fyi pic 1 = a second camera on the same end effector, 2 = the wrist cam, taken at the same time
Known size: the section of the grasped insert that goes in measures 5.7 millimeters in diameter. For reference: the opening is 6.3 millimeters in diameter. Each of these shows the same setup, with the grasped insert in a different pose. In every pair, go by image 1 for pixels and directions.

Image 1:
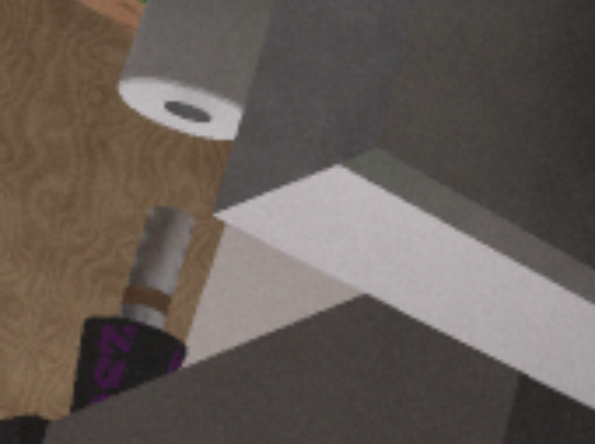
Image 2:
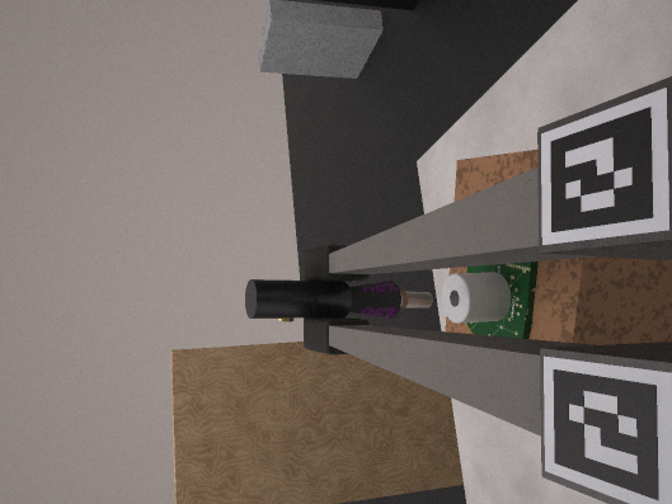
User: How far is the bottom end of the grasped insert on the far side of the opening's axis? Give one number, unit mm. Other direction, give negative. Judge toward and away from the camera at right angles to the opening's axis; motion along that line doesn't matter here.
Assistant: -5.2

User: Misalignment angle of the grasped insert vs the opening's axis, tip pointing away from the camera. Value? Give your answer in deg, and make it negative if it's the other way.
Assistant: 10

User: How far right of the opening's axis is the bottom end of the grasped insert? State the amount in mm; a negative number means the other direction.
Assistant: 2.3

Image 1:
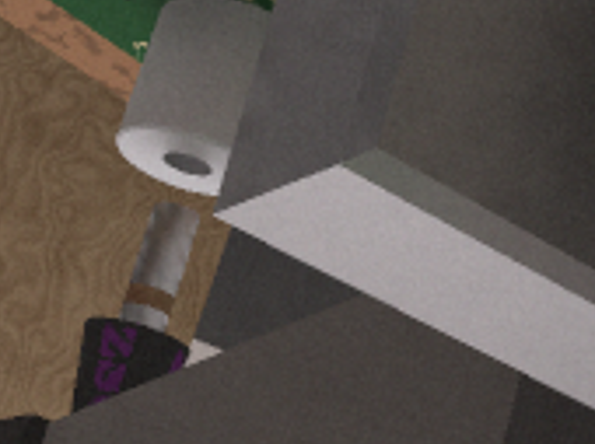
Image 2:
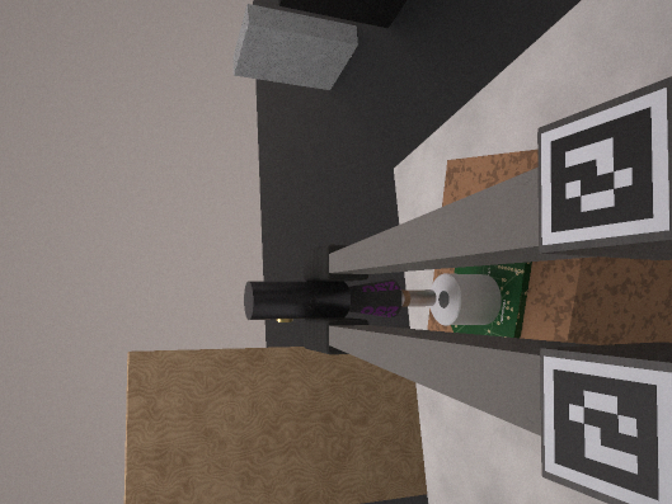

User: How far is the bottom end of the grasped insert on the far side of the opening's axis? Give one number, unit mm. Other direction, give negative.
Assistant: -2.6

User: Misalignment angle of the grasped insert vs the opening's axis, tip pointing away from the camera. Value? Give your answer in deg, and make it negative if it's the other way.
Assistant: 1

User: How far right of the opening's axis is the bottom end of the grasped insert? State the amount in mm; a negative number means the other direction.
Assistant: 0.7
